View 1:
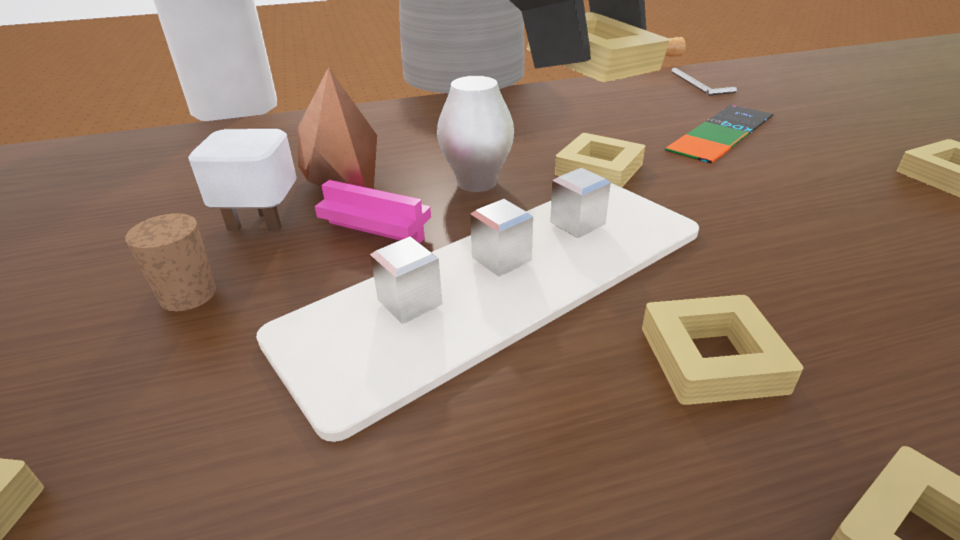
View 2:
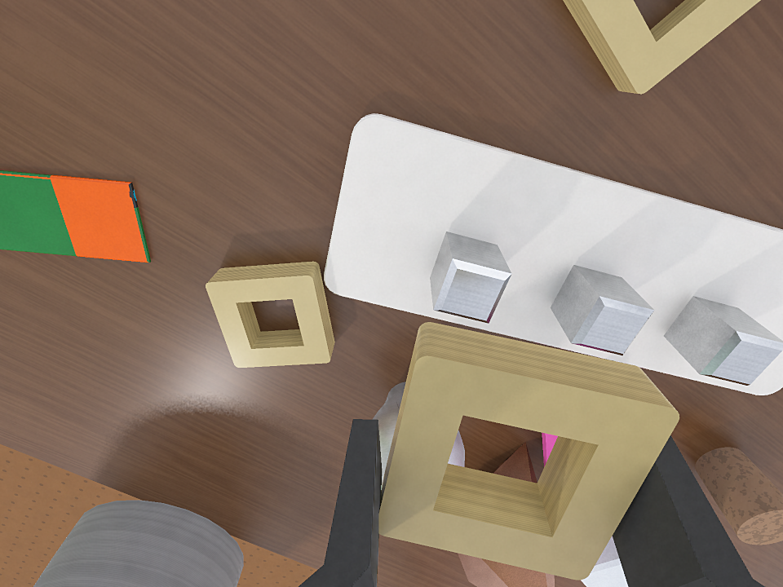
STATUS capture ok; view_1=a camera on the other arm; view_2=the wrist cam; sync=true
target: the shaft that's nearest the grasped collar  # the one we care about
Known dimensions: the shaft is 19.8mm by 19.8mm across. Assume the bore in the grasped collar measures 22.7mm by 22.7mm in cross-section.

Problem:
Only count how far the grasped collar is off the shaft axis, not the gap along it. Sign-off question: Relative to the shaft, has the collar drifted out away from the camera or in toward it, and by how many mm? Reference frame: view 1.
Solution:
Out away from the camera, 2.0 mm
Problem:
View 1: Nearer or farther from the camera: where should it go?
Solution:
nearer
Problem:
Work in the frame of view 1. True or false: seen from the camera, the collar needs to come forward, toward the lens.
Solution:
True
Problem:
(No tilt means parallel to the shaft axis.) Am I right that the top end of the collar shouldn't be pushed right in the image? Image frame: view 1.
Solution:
Yes
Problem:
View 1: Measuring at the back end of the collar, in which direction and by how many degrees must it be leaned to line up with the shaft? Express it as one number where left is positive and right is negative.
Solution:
+8.9°
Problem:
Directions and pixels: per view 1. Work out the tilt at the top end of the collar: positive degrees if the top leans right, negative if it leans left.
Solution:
+8.9°
